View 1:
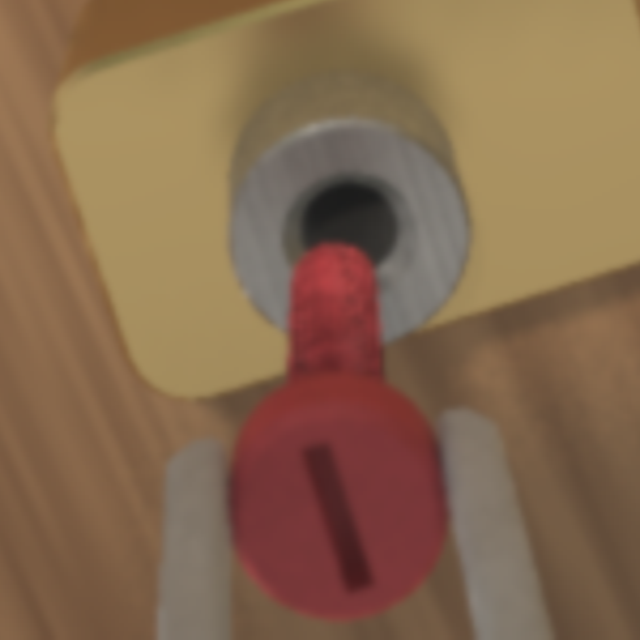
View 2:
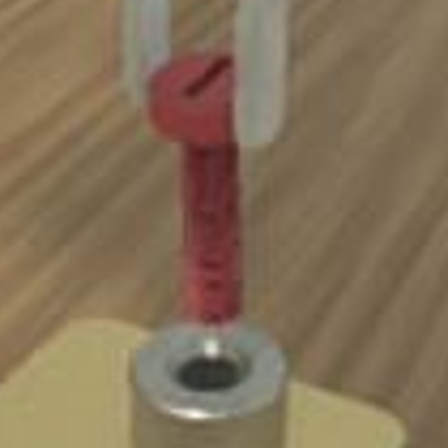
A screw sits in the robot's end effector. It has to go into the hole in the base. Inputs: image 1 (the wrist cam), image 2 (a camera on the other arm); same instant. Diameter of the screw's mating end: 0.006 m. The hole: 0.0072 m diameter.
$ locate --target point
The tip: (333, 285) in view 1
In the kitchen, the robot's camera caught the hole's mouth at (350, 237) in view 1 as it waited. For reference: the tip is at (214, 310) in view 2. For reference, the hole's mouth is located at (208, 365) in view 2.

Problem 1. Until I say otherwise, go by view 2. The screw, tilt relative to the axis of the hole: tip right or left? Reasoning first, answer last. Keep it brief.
Tip at (214, 310)
20 mm back along its center line: (209, 150)
If it were straight, that would be at (216, 141)
The difference has a component of 6.4 px left
At about 10.18 px/mm, that's 6.4 / 10.18 = 0.6 mm
Its tail end leans asin(0.6 / 20) = 2° that way, so its tip points right
=> right
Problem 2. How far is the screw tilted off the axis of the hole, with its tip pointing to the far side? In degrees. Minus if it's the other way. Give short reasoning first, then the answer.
Tip at (214, 310)
20 mm back along its center line: (209, 150)
If it were straight, that would be at (216, 141)
The difference has a component of 8.4 px to the near side
At about 4.89 px/mm, that's 8.4 / 4.89 = 1.7 mm
Its tail end leans asin(1.7 / 20) = 5° that way, so its tip points to the far side
=> 5
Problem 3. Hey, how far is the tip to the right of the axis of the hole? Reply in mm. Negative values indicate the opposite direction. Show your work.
Tip at (214, 310), hole at (208, 365)
Gap along the axis ≈ 8.3 mm
Pushed straight in, it lands at (214, 374)
Its miss has a component of 5.2 px right
Scale that way ≈ 9.2 px/mm
Offset = 5.2 / 9.2 = 0.6 mm
=> 0.6
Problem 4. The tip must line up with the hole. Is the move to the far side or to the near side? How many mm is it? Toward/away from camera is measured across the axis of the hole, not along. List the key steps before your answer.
View 2: tip at (214, 310), hole at (208, 365)
View 1: tip at (333, 285), hole at (350, 237)
Let g be the gap along the axis, d the offset away from view 2's camera, and s the offset to the right in view 2
s ≈ 0.6 mm
In view 2 it looks 5.7 mm out along the axis: 0.81 g + 0.59 d = 5.7
In view 1 it looks -1.5 mm across the axis (right is positive): 0.64 d - 0.77 s = -1.5
Solving: g = 8.2 mm, d = -1.6 mm
=> far side, 1.6 mm
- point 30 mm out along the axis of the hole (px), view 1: (382, 494)
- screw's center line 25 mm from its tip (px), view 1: (337, 483)
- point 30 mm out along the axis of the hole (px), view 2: (210, 118)
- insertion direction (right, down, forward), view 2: [0.00, 0.84, 0.54]
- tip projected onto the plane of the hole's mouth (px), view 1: (328, 228)
